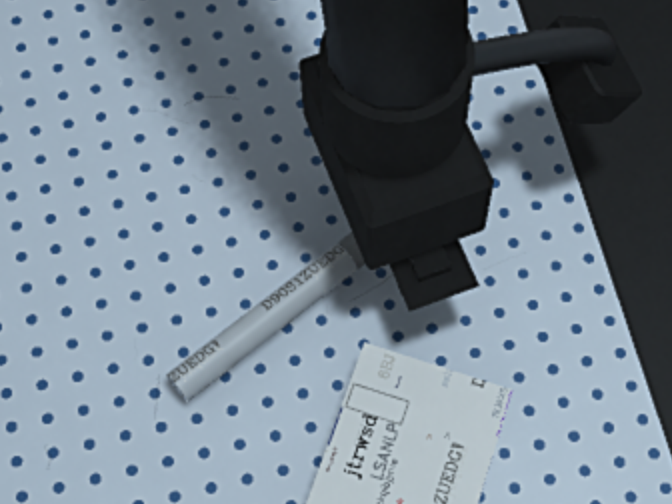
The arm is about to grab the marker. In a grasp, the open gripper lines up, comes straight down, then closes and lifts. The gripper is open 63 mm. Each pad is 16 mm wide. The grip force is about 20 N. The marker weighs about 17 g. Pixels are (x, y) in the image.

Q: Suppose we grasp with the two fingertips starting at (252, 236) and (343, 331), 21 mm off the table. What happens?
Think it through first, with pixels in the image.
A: Way in: clear.
Between the pads: nothing. They close 5 mm short of it.
Answer: The fingers miss it, and close on air.
